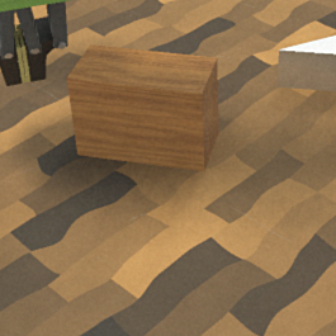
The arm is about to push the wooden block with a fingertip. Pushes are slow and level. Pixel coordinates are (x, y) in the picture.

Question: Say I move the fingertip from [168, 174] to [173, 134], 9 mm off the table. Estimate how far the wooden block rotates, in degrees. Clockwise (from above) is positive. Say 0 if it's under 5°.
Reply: -33
